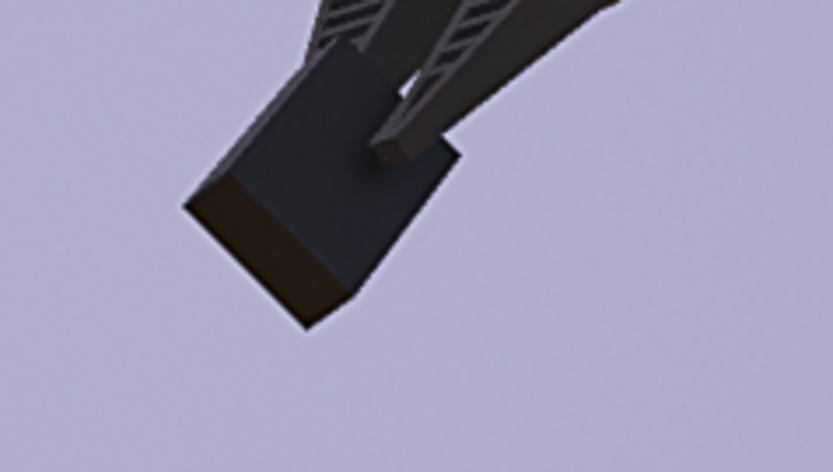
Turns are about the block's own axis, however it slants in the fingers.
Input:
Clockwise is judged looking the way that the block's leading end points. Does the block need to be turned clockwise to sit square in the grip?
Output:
No
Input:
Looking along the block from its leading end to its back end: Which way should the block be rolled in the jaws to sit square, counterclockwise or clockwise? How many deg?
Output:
17° clockwise
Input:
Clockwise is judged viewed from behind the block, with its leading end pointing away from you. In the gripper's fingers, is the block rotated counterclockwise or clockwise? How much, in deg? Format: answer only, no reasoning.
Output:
17° clockwise
